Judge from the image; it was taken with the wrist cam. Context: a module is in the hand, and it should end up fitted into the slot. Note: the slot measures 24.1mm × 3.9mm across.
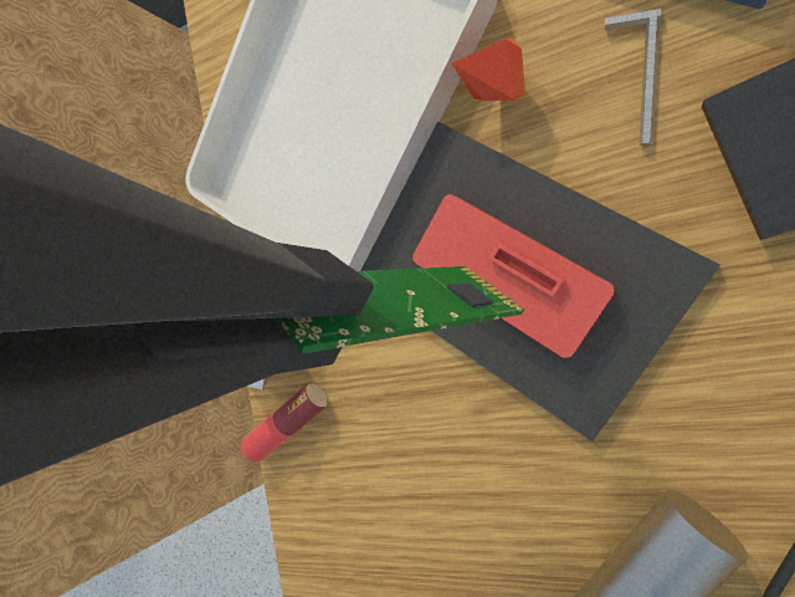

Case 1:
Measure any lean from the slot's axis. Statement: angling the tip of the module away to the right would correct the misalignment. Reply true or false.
false
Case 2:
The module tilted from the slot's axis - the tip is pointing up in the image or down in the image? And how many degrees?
up, 3°
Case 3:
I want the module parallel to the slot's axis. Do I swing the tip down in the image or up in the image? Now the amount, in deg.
down, 3°
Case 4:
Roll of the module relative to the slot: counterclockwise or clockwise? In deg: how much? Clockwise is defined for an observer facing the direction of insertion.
0°
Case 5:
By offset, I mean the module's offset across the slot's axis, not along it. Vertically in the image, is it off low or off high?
Low
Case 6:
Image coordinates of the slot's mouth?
[524, 269]
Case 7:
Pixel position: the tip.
[492, 289]
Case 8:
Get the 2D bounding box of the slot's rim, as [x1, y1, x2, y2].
[493, 247, 557, 291]
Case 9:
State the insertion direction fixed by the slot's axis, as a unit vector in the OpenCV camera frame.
[0.43, -0.04, 0.90]
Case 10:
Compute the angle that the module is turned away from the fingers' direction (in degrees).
17°
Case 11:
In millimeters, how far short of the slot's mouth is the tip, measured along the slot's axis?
Can't tell exactly when looking along the axis: roughly 45 to 65 mm. A look from the side would settle it.
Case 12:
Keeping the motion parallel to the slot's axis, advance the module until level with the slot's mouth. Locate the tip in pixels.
[529, 286]
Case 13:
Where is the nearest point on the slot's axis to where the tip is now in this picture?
[487, 266]
